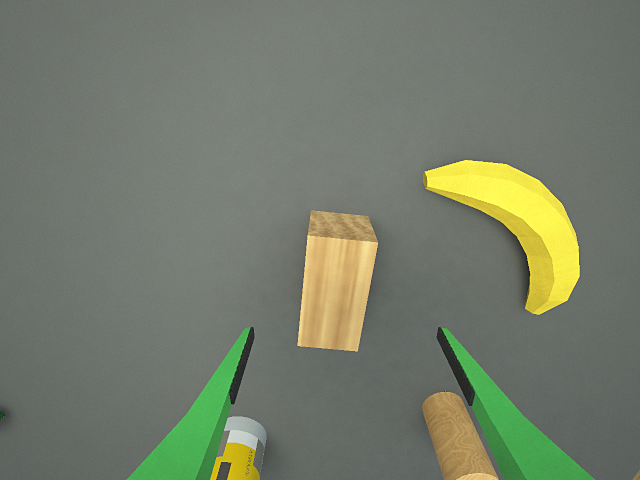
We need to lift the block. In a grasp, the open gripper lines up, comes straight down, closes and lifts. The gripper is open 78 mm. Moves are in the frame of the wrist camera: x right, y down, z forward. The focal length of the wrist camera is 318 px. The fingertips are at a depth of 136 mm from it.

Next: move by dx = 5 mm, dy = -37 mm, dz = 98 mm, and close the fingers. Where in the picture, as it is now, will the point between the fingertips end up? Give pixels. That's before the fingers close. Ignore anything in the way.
(341, 243)

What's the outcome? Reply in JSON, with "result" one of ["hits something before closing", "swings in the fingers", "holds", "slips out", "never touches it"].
{"result": "holds"}

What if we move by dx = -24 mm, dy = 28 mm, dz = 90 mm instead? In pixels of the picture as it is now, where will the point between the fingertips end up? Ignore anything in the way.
(300, 334)

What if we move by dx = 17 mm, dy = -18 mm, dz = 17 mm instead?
(377, 284)

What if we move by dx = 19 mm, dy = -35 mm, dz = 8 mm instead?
(386, 250)

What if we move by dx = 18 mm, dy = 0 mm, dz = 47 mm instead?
(370, 308)
